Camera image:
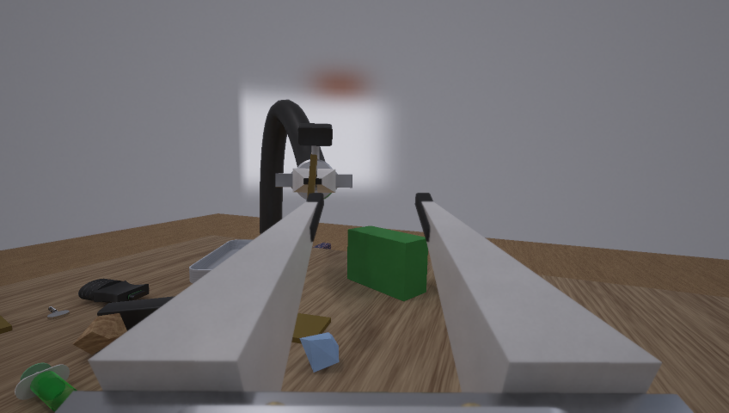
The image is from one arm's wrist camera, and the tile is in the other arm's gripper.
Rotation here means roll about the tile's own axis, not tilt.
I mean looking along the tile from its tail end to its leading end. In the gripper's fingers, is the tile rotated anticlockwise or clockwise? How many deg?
anticlockwise, 5 degrees
